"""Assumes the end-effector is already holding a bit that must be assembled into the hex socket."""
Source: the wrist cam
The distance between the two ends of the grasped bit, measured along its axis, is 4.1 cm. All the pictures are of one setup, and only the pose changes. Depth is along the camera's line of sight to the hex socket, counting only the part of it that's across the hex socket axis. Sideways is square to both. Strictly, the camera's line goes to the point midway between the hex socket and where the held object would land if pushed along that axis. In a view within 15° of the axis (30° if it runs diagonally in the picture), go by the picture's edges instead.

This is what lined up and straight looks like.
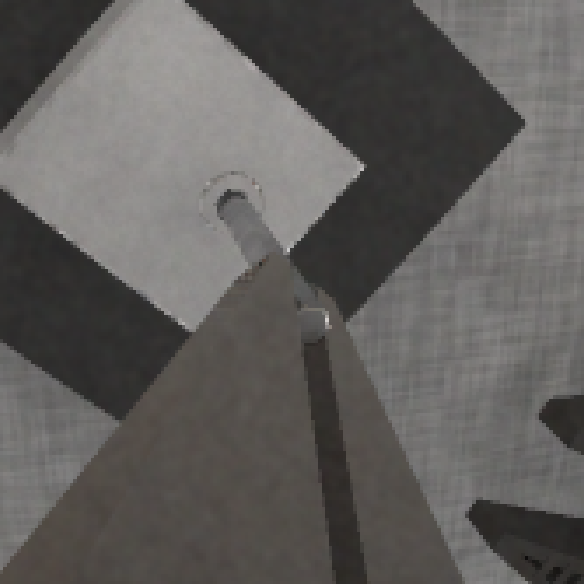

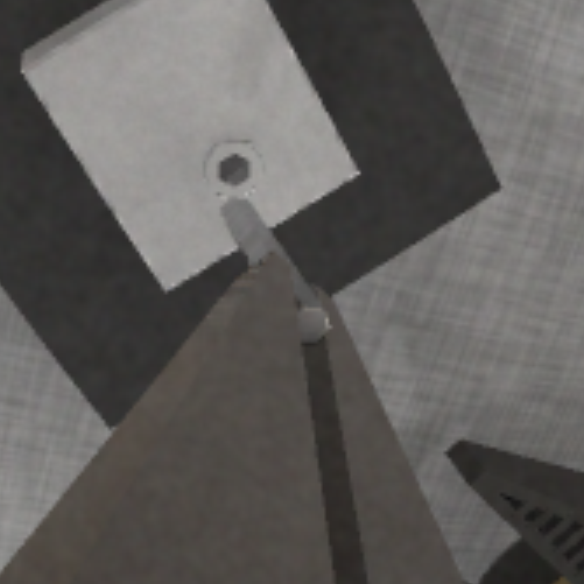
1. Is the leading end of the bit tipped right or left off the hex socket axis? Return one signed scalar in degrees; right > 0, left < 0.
0

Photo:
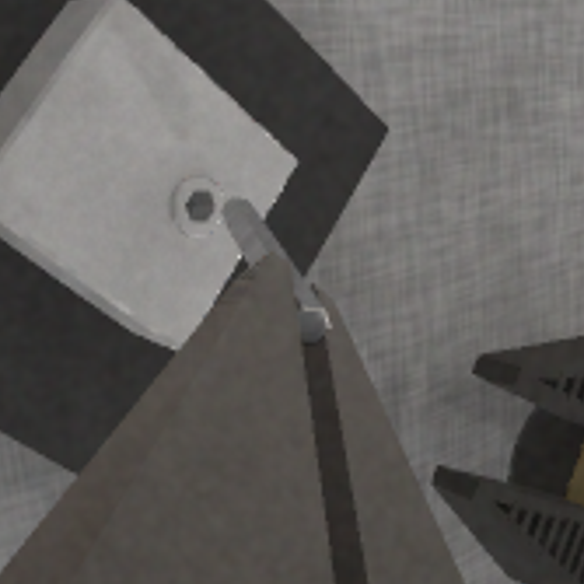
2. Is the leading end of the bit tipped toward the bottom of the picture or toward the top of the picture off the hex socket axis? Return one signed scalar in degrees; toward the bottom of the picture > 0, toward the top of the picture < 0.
-16

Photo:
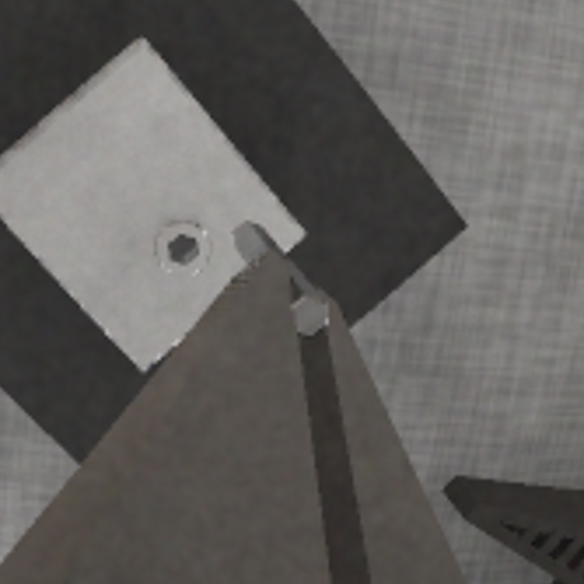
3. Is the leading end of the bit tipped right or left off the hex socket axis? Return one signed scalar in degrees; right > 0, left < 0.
0

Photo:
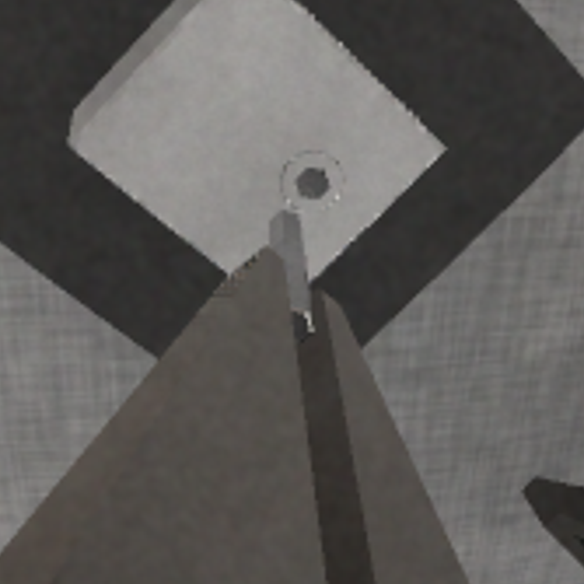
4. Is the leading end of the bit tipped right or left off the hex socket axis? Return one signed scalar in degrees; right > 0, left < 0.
5

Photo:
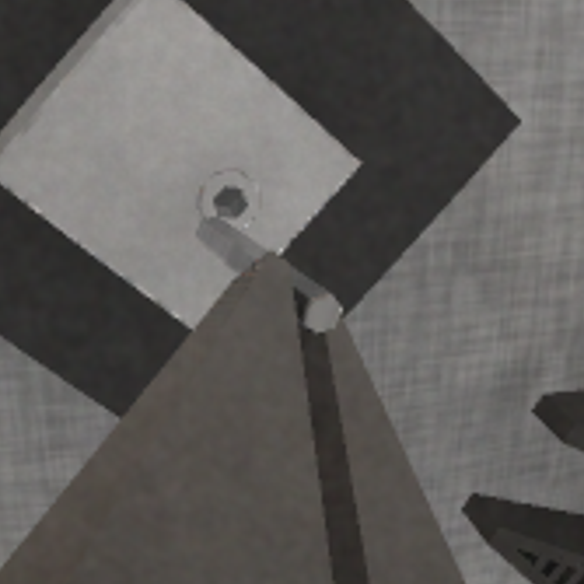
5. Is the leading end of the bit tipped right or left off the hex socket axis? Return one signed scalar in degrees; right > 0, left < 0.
-10

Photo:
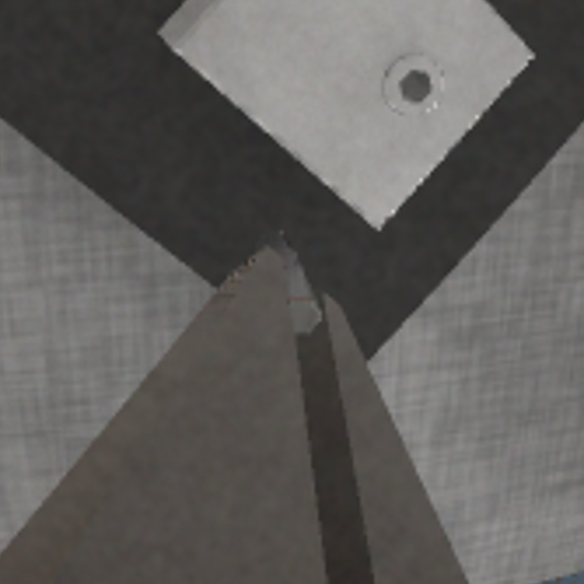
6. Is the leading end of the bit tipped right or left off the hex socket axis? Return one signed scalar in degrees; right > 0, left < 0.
9

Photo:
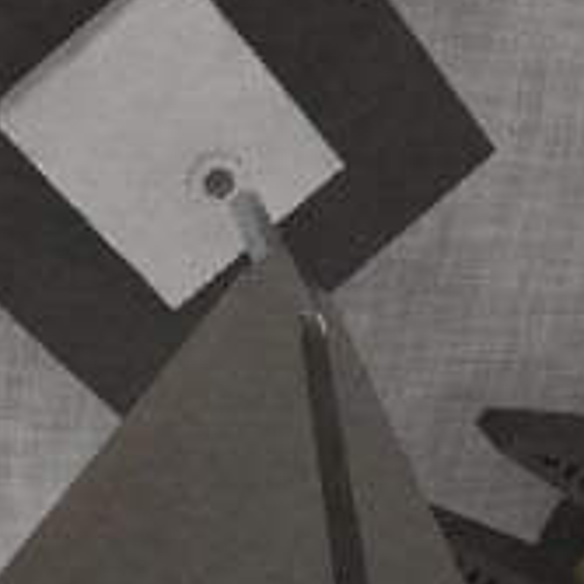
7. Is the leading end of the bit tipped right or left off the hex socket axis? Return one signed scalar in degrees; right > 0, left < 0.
3
